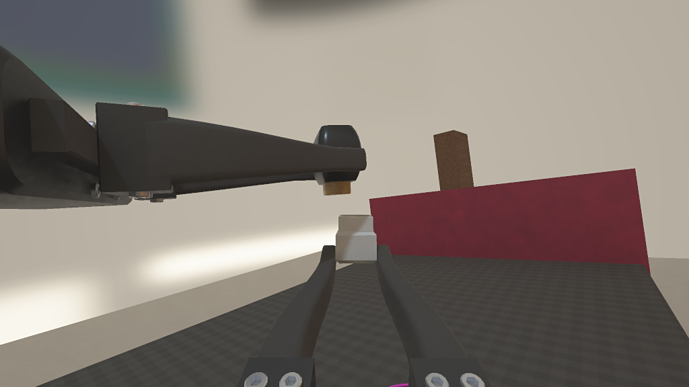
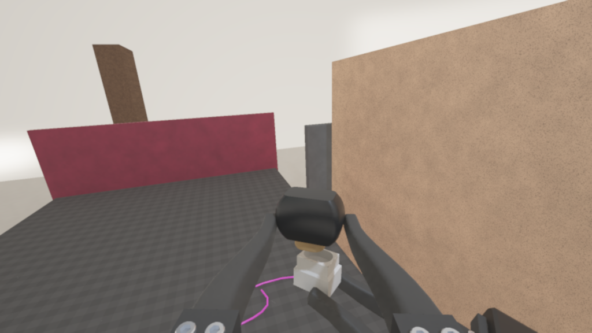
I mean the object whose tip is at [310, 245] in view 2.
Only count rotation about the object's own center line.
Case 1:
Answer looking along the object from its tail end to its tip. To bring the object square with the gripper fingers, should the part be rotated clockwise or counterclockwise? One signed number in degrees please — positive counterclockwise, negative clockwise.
17.1
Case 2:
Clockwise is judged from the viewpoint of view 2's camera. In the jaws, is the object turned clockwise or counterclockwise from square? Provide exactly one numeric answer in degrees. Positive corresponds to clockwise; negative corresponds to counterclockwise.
17.1
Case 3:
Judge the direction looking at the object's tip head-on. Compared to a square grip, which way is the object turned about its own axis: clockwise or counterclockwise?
counterclockwise
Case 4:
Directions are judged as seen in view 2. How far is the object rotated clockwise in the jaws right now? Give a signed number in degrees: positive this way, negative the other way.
17.1
